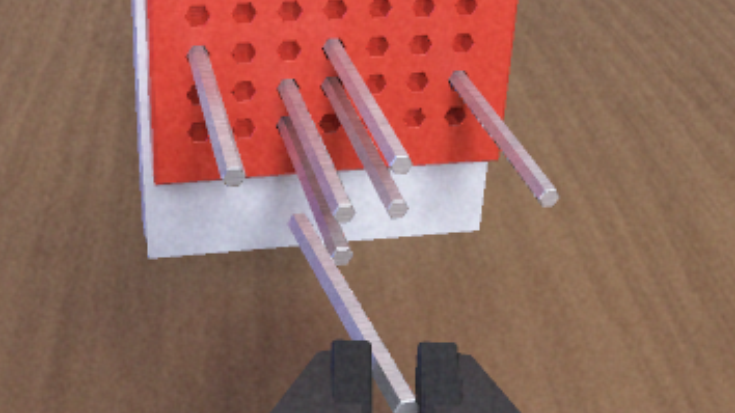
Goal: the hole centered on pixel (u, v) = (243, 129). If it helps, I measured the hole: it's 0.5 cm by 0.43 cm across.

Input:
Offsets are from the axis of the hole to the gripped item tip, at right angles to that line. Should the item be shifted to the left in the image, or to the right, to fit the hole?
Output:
It should be shifted to the left.

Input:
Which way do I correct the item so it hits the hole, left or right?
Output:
left

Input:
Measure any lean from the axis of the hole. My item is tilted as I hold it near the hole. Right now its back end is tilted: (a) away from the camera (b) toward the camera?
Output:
b

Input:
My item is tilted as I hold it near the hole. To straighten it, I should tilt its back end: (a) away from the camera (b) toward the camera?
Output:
a

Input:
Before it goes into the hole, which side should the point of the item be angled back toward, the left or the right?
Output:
It should be angled back toward the right.

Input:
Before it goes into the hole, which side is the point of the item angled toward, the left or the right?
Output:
It's angled toward the left.

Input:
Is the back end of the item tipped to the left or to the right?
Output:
right

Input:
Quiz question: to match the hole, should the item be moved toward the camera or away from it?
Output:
Away from it
